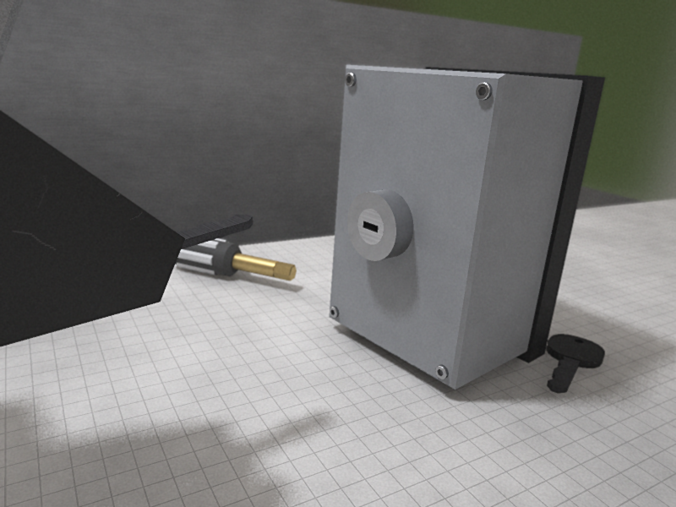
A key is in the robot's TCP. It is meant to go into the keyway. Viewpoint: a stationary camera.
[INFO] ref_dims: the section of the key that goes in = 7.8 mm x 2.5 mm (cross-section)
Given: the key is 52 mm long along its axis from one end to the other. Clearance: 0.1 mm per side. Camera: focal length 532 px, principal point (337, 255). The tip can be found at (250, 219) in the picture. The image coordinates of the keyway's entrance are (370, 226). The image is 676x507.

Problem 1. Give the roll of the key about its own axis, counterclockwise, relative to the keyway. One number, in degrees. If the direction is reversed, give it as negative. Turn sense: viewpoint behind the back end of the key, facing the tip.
0

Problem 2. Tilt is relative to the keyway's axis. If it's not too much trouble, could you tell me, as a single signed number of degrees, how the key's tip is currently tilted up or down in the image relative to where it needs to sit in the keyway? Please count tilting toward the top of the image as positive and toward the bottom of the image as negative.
+7°

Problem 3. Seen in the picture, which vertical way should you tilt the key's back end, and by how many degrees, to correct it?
Up, 7°

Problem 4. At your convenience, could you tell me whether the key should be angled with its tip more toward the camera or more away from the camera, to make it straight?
Away

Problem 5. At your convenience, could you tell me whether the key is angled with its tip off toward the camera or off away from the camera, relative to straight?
Toward

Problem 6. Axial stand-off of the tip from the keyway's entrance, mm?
54.2 mm

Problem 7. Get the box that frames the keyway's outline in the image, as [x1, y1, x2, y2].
[363, 220, 378, 232]

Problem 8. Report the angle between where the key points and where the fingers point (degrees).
32°

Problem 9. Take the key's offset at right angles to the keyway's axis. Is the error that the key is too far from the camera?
No

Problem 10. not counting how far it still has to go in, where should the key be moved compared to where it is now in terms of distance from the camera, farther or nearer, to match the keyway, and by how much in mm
farther, 5.4 mm

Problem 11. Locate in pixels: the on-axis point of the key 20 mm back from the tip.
(190, 236)

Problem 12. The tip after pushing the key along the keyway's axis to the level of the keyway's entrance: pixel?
(376, 200)

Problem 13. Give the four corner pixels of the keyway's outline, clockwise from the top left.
(363, 220), (378, 225), (377, 232), (363, 227)
